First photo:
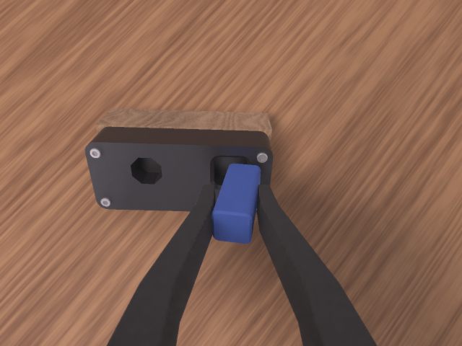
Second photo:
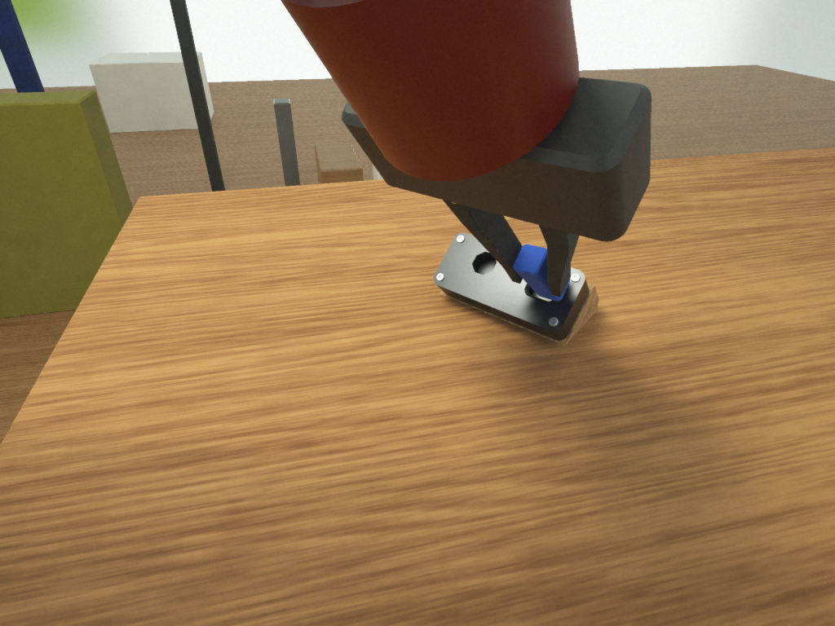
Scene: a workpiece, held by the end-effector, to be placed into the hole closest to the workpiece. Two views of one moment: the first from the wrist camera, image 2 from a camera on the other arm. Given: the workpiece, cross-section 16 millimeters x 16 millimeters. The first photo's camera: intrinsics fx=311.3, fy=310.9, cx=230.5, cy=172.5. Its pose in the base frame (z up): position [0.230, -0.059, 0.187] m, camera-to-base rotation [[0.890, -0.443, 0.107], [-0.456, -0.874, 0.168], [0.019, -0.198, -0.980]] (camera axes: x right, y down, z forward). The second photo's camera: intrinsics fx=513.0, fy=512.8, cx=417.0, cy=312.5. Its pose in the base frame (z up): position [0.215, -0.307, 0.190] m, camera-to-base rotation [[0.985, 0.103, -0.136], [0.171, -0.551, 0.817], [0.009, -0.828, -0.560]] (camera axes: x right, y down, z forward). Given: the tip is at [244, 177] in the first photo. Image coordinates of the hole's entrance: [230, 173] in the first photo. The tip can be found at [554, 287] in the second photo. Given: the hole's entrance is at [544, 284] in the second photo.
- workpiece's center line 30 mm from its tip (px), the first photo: [235, 214]
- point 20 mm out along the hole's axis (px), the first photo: [230, 195]
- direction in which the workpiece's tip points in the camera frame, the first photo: [0.17, -0.52, 0.84]
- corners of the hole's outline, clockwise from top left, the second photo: [537, 268], [563, 276], [550, 301], [525, 292]
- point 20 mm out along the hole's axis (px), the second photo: [537, 271]
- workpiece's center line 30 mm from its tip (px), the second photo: [535, 265]
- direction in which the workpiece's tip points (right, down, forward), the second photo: [0.54, 0.36, 0.76]
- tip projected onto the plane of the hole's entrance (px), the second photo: [555, 289]
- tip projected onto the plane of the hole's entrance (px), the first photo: [244, 174]
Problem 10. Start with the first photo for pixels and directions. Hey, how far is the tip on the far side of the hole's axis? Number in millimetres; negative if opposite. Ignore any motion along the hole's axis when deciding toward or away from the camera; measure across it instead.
+1
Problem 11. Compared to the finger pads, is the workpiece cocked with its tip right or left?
right
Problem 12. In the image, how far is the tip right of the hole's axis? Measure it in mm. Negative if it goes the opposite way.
+7
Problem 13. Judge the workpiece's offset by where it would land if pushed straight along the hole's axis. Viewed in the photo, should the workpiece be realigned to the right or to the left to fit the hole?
Left
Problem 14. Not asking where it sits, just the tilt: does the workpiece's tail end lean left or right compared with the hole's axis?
left
